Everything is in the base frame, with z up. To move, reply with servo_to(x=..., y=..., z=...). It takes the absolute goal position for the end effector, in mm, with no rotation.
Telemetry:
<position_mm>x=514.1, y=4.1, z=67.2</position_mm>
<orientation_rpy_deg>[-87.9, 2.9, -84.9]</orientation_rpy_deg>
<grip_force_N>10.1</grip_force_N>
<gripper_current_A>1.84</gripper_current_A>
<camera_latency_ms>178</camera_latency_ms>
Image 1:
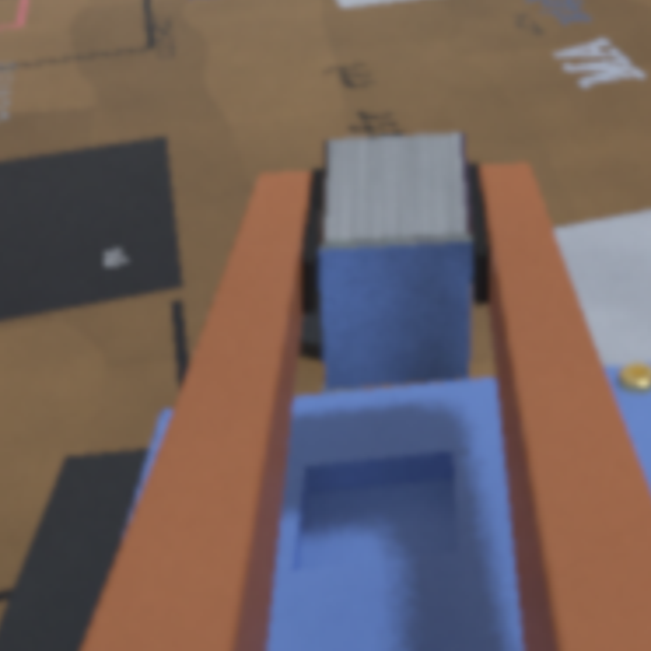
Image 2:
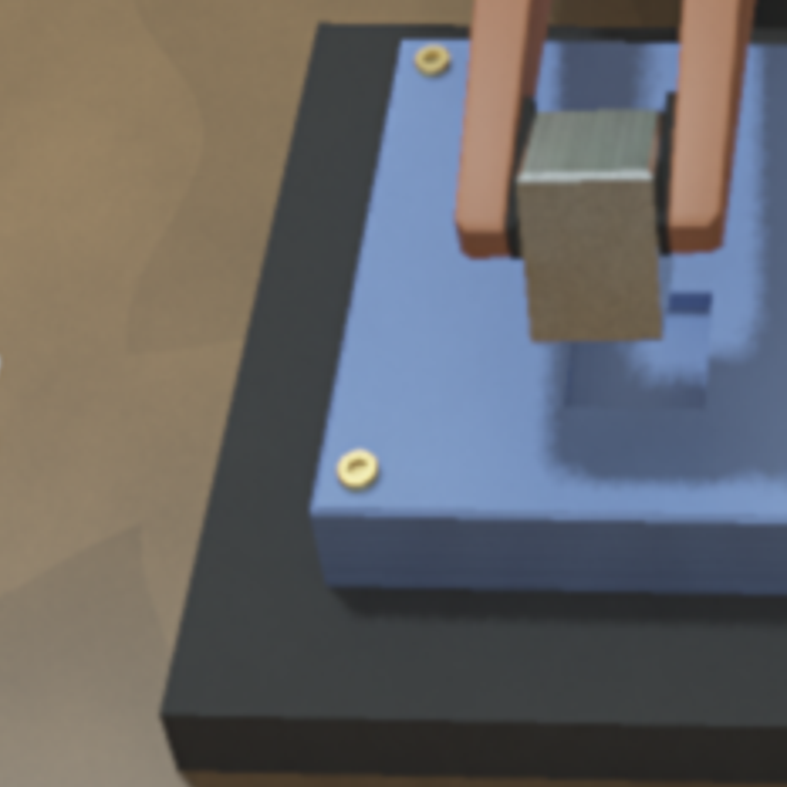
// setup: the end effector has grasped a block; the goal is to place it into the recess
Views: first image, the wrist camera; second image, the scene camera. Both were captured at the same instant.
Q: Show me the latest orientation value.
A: [-87.9, 2.9, -84.9]

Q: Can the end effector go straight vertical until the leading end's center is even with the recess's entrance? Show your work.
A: Now at x=514.1, y=4.1, z=67.2
Move by x=0.0, y=0.0, z=-18.4
x: 514.1 + 0.0 = 514.1
y: 4.1 + 0.0 = 4.1
z: 67.2 - 18.4 = 48.8
Answer: servo_to(x=514.1, y=4.1, z=48.8)
